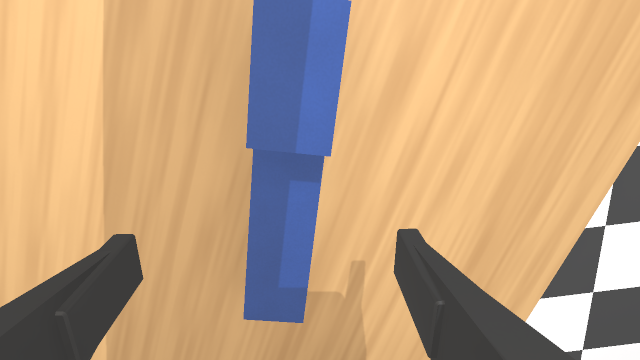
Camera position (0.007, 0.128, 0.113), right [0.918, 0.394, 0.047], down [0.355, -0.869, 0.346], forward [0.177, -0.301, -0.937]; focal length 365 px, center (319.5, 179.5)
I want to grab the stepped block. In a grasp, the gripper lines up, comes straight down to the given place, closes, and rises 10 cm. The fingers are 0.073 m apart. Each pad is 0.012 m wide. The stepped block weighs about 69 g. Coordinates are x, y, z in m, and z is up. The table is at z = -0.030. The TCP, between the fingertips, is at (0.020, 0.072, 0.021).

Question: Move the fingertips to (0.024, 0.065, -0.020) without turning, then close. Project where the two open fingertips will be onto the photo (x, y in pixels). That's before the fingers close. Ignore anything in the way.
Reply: (188, 217) and (370, 214)

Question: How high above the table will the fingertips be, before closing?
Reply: 0.010 m

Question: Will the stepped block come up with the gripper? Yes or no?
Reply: Yes
